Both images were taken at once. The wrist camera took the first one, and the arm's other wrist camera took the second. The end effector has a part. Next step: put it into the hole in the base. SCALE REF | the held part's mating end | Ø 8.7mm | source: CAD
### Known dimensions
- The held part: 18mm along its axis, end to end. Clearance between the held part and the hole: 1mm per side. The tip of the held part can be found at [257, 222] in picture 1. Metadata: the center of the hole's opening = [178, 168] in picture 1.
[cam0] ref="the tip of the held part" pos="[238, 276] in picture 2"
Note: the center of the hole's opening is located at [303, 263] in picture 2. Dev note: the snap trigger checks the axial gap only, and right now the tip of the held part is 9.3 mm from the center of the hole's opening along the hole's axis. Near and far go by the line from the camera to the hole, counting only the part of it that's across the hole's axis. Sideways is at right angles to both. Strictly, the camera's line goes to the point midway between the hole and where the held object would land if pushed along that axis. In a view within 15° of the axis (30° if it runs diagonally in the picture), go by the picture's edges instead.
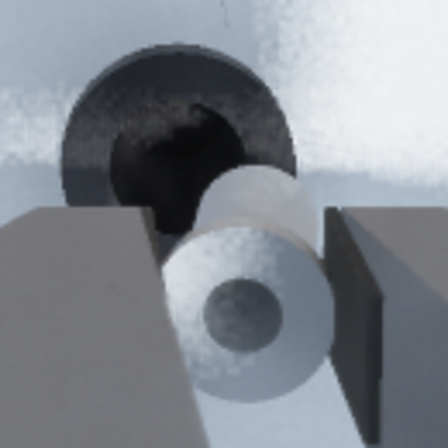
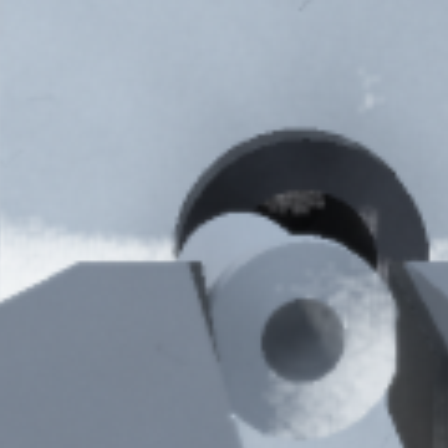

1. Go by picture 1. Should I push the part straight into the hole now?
No. Tilt the part's back end 7 deg right and 4 deg up in the image, pivoting on its tip. Move the part 6 mm left and 2 mm up in the image. Then push it straight in.

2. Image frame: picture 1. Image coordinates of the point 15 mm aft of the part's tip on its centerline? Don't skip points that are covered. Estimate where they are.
[245, 298]

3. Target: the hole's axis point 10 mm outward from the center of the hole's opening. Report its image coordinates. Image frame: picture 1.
[181, 202]

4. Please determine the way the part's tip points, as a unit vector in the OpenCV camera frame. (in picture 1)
[0.15, -0.19, 0.97]

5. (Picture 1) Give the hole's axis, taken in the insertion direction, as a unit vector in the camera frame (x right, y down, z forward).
[0.04, -0.13, 0.99]

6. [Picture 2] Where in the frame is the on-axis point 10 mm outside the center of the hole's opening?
[322, 303]

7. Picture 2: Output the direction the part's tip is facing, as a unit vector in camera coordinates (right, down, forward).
[-0.15, -0.07, 0.99]

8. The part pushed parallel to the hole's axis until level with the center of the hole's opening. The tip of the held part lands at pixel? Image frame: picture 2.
[226, 241]

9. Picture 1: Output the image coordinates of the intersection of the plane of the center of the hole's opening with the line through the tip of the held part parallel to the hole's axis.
[249, 190]
